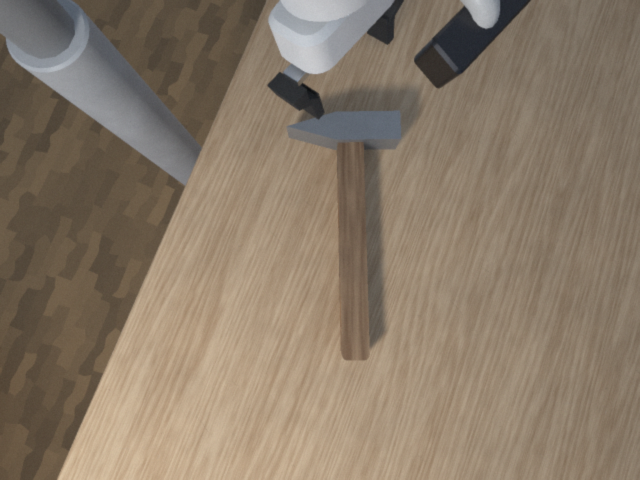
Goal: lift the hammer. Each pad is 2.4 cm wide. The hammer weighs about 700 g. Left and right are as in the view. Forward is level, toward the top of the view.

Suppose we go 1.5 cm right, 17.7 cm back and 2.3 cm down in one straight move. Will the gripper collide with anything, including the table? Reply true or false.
false
